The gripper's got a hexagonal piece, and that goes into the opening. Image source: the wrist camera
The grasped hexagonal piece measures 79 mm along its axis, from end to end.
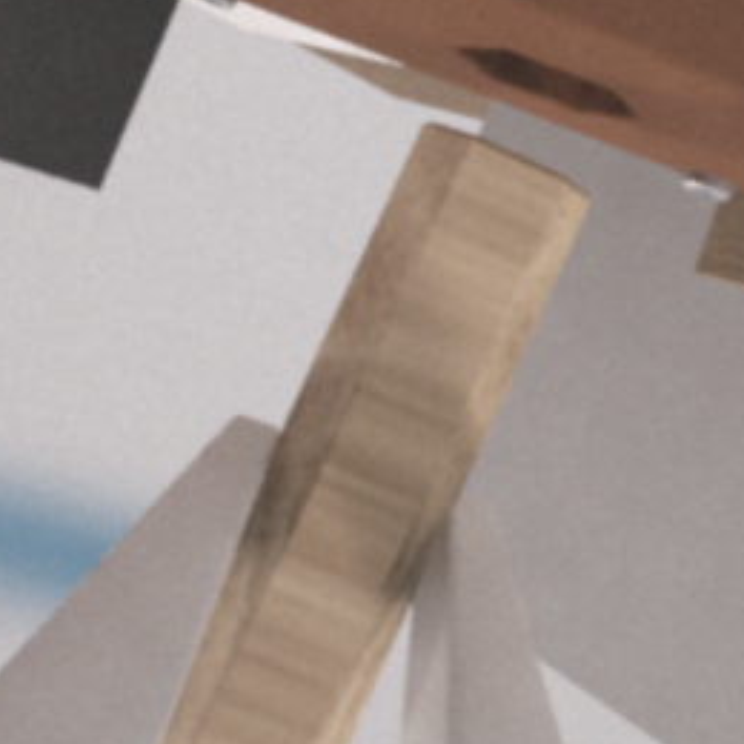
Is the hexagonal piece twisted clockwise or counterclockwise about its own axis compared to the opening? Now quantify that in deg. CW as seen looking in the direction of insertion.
2° clockwise

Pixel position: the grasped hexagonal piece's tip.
(509, 157)

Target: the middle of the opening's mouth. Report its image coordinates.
(546, 84)

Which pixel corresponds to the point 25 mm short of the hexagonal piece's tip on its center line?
(418, 358)

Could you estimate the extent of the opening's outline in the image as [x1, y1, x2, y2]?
[458, 48, 635, 119]

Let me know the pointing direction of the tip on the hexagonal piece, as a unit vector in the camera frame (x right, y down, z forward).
[0.41, -0.91, 0.07]

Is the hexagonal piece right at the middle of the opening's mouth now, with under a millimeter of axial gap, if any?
no

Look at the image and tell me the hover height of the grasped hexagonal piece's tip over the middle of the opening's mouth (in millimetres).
9.3

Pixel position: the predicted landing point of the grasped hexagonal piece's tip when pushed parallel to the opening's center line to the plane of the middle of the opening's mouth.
(538, 81)

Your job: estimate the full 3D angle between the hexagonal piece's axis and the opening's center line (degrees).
4
